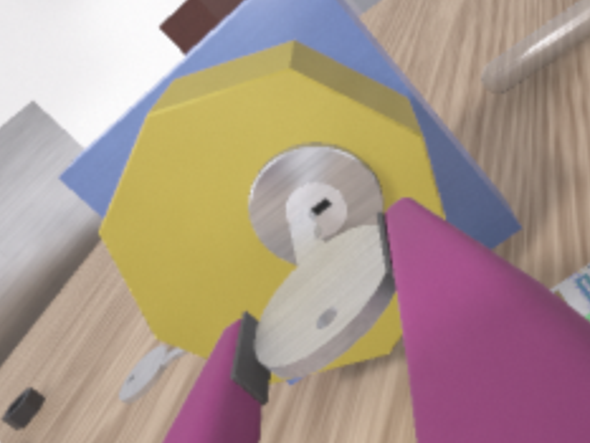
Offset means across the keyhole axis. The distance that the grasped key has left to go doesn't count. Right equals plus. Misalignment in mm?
-2.6 mm
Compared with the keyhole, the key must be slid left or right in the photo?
Right
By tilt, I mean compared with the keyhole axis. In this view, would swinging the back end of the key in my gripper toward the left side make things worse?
No
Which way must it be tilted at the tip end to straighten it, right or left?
right
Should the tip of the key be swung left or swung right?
It should be swung right.
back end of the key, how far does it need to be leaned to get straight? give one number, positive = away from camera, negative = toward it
+6°
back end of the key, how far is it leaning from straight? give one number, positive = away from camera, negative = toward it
-6°
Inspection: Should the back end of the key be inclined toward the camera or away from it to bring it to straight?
The back end should be inclined 6° away from the camera.
